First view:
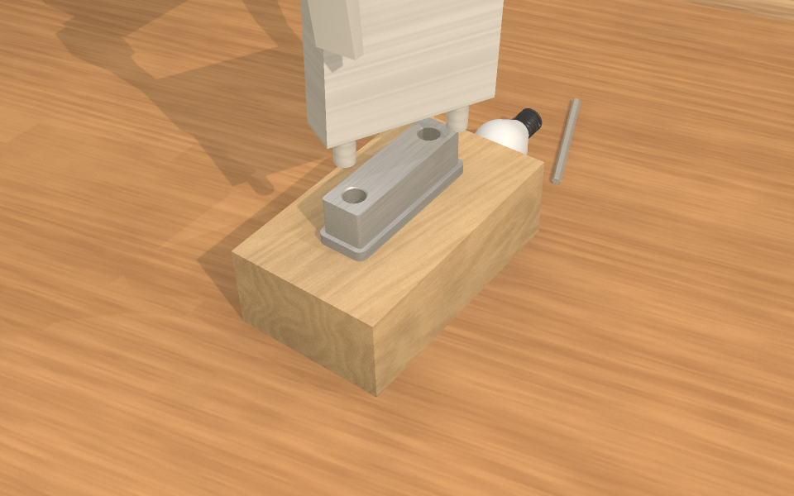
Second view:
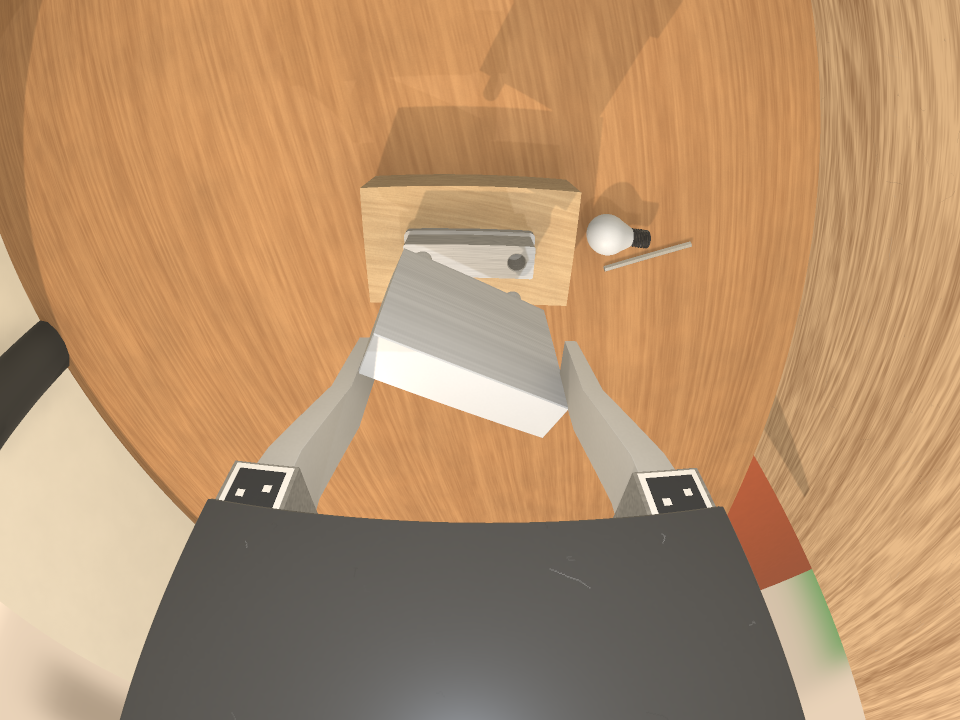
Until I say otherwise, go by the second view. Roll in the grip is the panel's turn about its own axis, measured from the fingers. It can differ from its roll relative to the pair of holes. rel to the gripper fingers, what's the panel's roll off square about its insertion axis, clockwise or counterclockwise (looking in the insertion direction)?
clockwise
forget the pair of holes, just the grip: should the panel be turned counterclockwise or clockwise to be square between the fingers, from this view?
counterclockwise
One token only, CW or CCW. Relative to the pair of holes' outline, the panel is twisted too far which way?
CW
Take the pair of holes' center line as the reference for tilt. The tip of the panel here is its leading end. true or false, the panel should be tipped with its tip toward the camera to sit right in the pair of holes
false
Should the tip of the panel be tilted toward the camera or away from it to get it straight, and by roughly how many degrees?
Away from the camera, 2.8°
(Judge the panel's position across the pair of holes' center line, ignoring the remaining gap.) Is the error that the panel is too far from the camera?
Yes
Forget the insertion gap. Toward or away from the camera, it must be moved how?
Toward the camera
